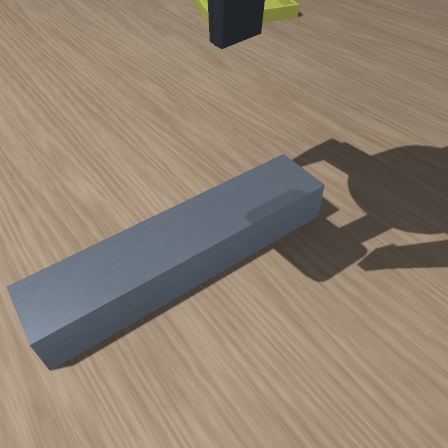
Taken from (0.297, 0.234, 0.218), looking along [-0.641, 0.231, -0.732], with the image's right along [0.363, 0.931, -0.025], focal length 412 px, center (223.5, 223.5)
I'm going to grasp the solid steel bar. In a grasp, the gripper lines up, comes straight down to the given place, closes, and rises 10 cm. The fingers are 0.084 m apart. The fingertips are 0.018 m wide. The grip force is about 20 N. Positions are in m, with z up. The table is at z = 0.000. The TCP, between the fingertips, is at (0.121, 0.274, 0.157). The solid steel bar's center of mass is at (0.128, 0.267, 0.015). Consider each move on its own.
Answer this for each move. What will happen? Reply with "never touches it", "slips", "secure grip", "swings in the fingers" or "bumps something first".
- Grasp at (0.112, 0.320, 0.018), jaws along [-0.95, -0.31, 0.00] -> swings in the fingers
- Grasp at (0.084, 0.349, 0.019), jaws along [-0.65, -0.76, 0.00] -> slips
